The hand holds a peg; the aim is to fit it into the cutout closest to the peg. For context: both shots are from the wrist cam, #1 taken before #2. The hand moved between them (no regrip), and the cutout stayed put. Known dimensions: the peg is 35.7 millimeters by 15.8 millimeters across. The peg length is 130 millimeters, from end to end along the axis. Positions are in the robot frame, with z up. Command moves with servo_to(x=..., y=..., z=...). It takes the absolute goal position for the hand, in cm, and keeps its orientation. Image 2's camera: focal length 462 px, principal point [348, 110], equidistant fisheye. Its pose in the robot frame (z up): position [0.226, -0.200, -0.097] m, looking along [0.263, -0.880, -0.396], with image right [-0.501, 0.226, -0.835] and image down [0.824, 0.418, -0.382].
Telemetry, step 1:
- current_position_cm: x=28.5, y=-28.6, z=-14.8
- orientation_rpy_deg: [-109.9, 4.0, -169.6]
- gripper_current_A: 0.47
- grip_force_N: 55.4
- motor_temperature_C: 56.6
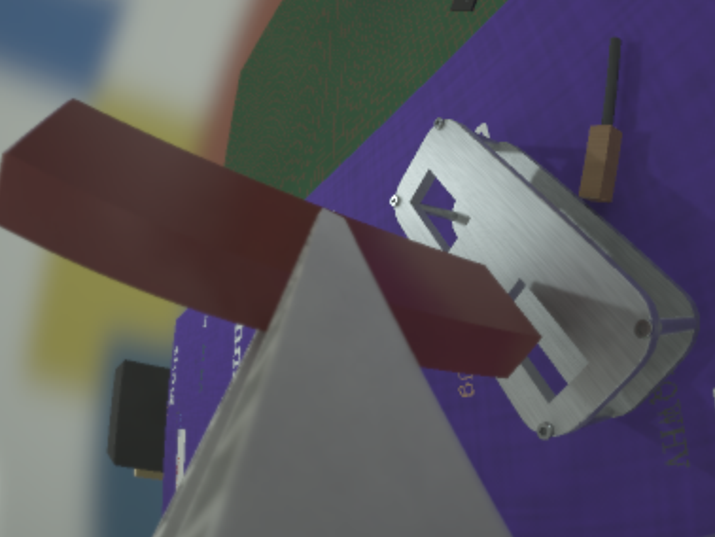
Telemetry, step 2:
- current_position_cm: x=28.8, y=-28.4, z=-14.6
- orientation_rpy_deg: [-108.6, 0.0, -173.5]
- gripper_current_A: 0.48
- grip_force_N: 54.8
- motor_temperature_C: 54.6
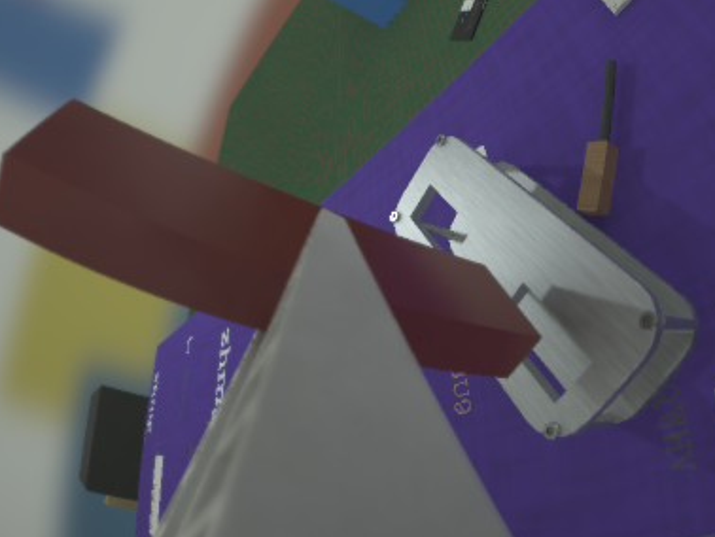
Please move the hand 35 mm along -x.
servo_to(x=25.3, y=-28.4, z=-14.6)

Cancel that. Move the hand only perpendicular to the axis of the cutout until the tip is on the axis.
servo_to(x=28.7, y=-27.6, z=-14.6)

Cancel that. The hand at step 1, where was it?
x=28.5, y=-28.6, z=-14.8
